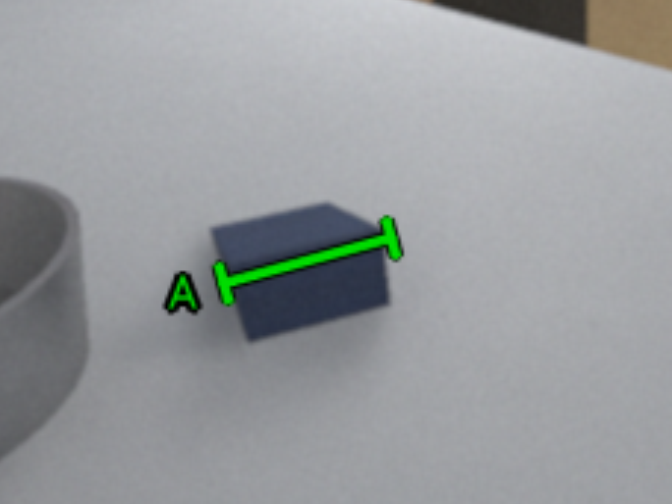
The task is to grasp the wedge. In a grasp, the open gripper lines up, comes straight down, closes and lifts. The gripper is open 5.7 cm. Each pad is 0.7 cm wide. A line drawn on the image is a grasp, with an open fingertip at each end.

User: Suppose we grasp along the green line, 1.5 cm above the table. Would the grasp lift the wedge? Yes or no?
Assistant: Yes
